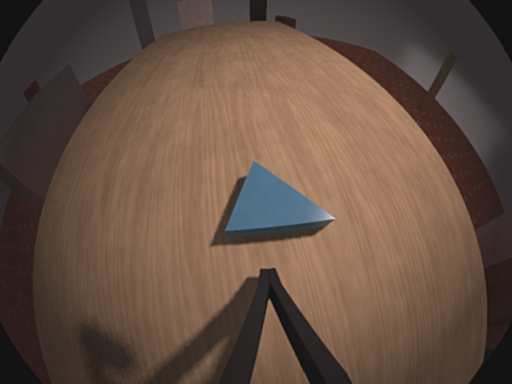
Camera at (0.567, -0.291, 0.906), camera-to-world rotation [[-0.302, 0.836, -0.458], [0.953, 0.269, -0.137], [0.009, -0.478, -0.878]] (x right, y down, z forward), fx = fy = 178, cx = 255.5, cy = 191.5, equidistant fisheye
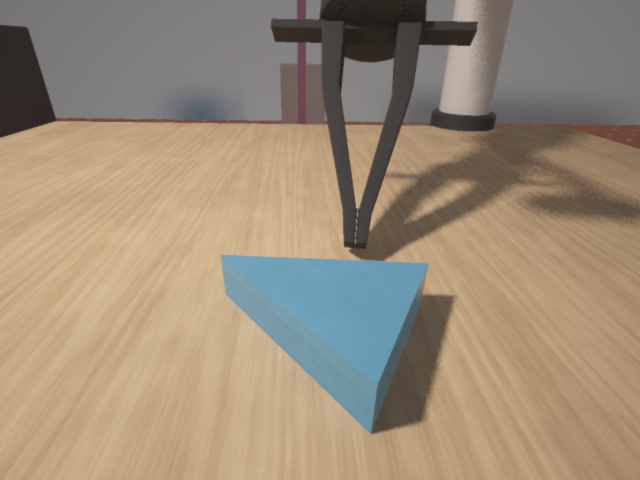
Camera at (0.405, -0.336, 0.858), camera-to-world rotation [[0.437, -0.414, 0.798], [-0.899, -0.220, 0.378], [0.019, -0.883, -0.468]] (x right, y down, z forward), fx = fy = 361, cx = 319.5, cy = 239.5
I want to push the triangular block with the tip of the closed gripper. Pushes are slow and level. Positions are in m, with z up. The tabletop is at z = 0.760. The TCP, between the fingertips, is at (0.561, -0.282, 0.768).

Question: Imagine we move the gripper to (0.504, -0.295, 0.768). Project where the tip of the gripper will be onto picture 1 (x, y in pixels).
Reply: (271, 206)

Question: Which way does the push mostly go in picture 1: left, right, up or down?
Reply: up

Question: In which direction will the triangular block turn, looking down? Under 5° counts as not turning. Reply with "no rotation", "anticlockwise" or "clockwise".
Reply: no rotation
